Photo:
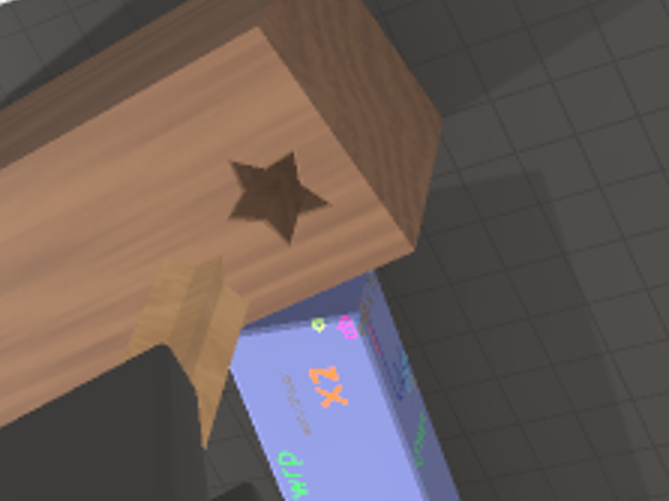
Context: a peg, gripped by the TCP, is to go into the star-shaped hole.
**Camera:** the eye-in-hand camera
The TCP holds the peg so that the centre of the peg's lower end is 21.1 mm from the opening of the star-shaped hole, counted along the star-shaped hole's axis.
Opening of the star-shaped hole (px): (274, 196)
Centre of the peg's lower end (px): (200, 292)
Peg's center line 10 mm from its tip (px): (180, 346)
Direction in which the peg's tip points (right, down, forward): [0.25, -0.34, 0.91]
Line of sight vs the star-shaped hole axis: 33 deg
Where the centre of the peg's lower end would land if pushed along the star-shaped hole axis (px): (245, 191)
